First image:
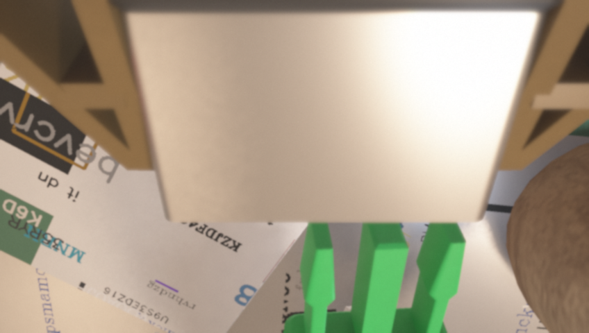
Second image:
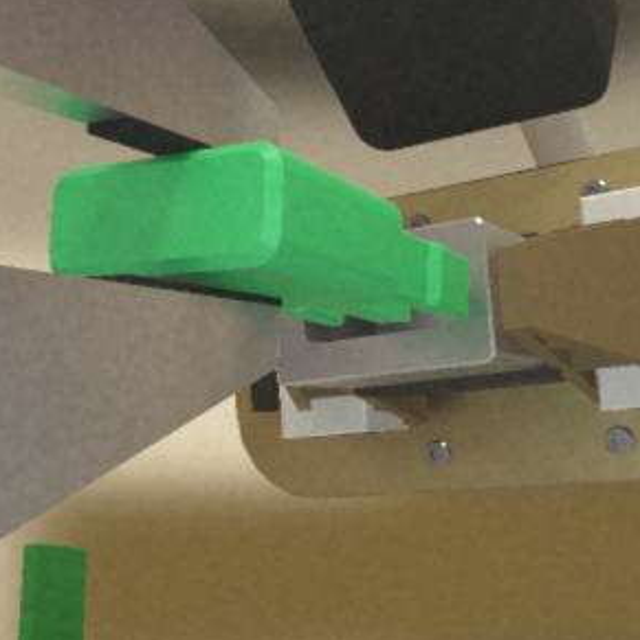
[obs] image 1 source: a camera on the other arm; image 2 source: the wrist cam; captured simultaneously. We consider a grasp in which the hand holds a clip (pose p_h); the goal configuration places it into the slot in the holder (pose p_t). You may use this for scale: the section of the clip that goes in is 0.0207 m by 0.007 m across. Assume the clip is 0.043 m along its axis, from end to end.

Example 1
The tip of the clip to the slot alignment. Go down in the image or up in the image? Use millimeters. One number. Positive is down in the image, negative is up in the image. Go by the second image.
+2.0
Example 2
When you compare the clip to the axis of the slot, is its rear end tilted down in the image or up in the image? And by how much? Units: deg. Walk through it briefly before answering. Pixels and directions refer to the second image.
Leading end at (396,293)
30 mm back along its center line: (244,243)
If it were straight, that would be at (253,263)
The difference has a component of 17.8 px up in the image
At about 10.85 px/mm, that's 17.8 / 10.85 = 1.6 mm
Its rear end leans asin(1.6 / 30) = 3° that way, so its leading end points down in the image
Answer: Up, 3°
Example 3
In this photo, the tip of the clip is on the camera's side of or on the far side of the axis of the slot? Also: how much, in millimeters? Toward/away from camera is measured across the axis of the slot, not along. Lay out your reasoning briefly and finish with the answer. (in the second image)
The second image: leading end at (396,293), slot at (374,305)
The first image: leading end at (386,226), slot at (321,165)
Let g be the gap along the axis, d the offset away from the second image's camera, and s the offset downward in the second image
s ≈ -2.0 mm
In the second image it looks -2.4 mm out along the axis: 0.47 g + 0.88 d + 0.01 s = -2.4
In the first image it looks 7.4 mm out along the axis: 0.77 g + 0.23 d - 0.6 s = 7.4
Solving: g = 10.5 mm, d = -8.3 mm
Answer: Camera's side, 8.3 mm
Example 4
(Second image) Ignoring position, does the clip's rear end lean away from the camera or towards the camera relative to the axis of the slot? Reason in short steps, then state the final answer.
If it were straight, the clip would be seen about 27° from end-on
It's seen about 30° from end-on
Its rear end leans 30 - 27 = 3° away from the camera, so its leading end points towards the camera
Answer: Away
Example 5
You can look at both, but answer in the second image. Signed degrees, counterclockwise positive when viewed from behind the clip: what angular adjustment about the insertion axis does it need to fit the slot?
+5
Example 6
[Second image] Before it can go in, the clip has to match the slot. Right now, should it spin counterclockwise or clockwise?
counterclockwise
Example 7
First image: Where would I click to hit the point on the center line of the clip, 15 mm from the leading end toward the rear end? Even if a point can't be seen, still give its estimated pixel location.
(372,305)
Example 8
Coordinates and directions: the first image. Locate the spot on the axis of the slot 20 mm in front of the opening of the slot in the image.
(317,278)
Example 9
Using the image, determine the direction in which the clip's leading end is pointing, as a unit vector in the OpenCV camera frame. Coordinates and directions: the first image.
[0.03, -0.81, -0.59]
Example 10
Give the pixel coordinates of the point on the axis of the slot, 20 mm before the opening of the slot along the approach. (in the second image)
(293,290)
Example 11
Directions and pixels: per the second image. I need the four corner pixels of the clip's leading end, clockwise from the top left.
(331,269), (469,259), (468,320), (329,325)
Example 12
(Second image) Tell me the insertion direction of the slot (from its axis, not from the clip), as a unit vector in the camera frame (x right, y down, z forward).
[0.45, 0.02, 0.89]
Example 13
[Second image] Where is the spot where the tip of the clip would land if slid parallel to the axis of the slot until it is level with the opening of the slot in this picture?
(433,301)
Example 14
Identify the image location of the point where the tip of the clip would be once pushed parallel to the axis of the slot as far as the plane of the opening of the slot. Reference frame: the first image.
(395,162)
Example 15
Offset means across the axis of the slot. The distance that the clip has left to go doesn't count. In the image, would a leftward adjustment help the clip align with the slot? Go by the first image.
Yes
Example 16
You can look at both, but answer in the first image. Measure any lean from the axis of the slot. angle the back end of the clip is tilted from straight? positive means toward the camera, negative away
+4°
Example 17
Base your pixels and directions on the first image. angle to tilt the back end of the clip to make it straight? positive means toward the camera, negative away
-4°
